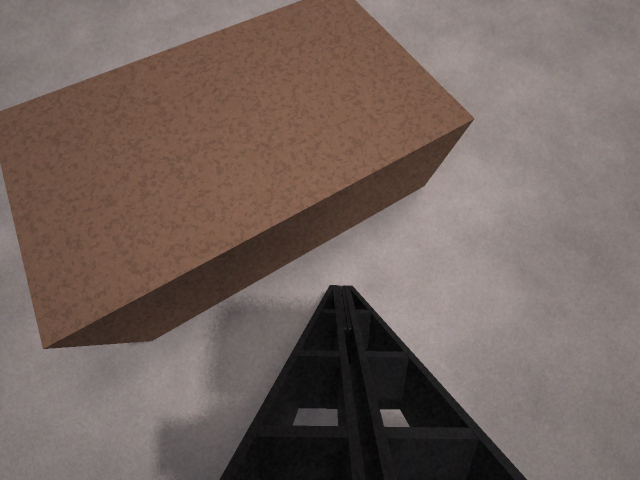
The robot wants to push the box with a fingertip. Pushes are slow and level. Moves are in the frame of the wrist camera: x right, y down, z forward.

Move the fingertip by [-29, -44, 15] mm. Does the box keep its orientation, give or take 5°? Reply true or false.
true

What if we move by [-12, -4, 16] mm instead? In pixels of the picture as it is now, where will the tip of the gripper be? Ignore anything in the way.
[315, 285]
